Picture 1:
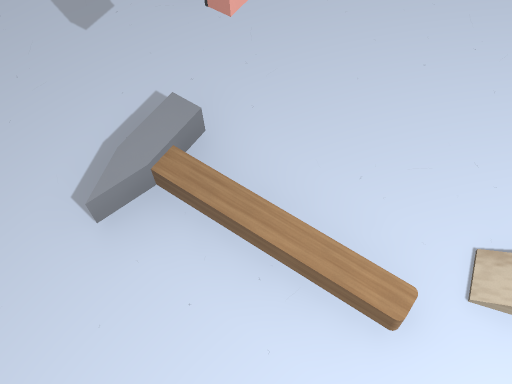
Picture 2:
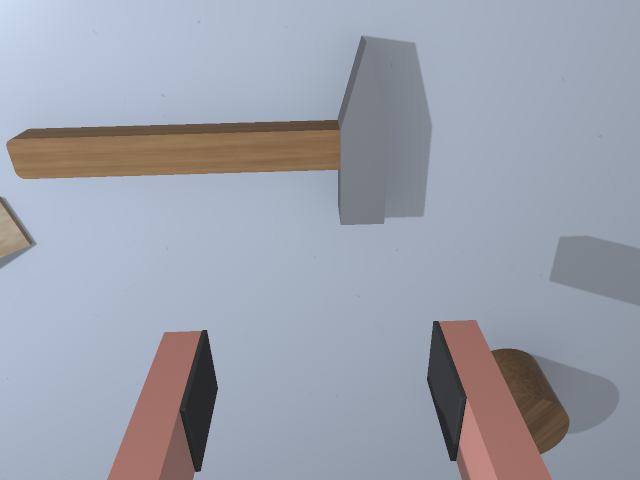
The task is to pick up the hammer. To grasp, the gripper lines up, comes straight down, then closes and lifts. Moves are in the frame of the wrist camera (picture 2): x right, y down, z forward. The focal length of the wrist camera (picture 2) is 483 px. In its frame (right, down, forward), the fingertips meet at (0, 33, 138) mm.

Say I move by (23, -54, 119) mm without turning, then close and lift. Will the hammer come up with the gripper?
Yes

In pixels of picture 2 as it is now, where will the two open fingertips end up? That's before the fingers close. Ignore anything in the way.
(304, 202) and (421, 197)

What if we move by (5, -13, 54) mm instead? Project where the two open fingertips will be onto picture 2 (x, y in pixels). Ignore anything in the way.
(254, 293) and (411, 286)

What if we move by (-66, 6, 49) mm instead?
(69, 344) and (229, 338)
